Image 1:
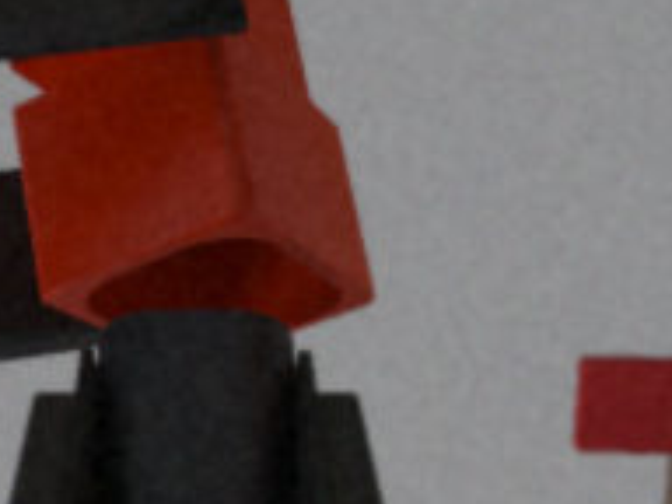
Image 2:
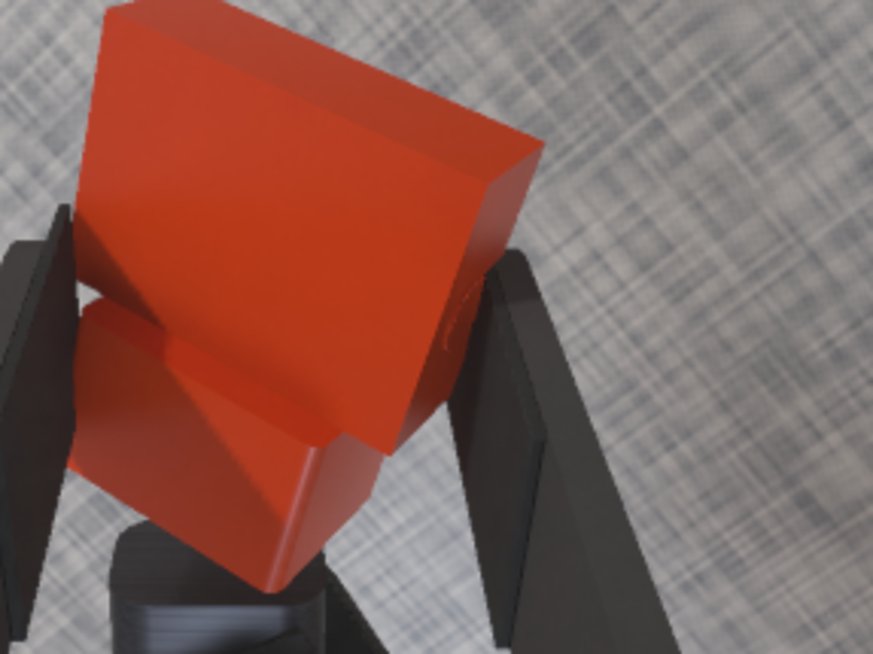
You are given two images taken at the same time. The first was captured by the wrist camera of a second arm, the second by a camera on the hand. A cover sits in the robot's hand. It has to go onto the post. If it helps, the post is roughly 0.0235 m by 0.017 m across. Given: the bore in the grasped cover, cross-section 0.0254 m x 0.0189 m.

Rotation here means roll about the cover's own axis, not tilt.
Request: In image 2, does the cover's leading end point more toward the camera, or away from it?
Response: Away
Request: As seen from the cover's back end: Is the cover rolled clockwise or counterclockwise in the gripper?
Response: Clockwise
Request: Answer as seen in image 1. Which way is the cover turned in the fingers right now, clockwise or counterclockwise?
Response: Counterclockwise
